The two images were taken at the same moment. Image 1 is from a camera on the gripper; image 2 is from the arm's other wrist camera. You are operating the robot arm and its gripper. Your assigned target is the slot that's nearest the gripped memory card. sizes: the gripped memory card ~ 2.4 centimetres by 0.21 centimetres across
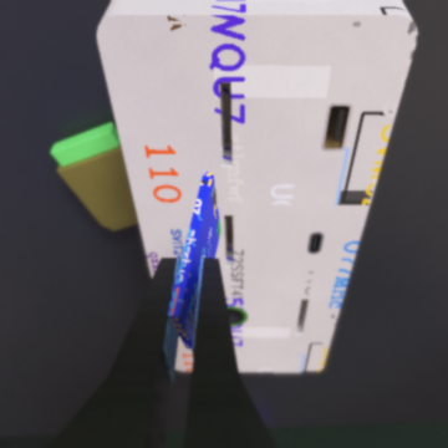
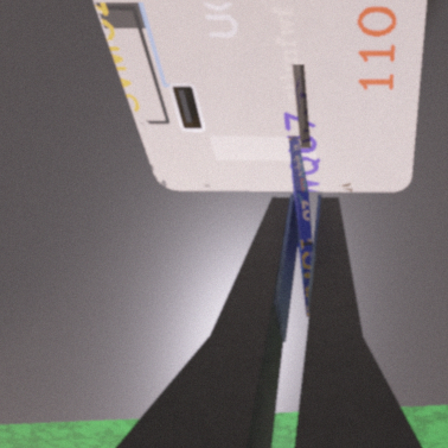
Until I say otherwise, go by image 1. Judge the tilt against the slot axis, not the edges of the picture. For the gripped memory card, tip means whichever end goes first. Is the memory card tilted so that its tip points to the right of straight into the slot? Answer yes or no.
yes
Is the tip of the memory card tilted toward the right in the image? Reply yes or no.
yes
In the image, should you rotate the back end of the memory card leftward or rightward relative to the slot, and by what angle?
Rightward, 8°
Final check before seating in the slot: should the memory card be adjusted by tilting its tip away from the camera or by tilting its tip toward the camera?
It should be adjusted by tilting its tip 19° away from the camera.
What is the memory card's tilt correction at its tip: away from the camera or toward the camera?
The tip needs 19° away from the camera.
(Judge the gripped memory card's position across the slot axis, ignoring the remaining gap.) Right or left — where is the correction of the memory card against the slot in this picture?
Right
